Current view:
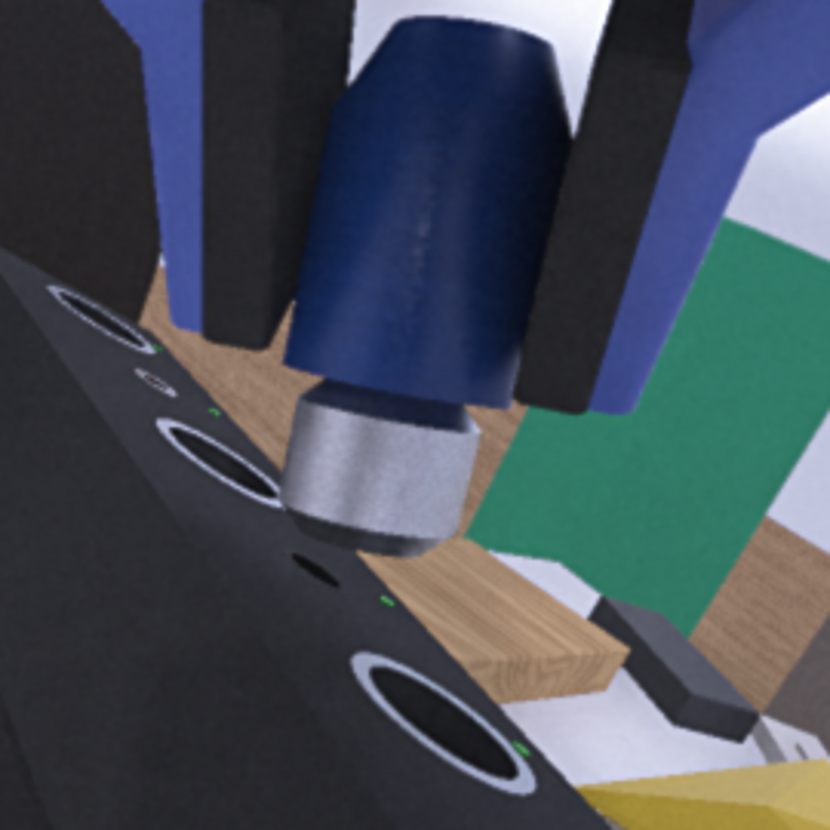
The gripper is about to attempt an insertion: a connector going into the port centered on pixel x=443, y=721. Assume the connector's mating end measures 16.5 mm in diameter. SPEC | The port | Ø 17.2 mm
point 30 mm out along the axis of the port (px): [648, 454]
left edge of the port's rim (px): [369, 668]
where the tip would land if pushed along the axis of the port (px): [299, 627]
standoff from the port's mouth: 10.0 mm
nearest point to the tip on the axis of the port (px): [507, 637]
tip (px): [360, 540]
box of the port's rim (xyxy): [368, 665, 518, 780]
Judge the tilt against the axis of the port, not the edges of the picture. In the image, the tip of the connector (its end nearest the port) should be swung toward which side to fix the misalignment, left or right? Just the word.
left
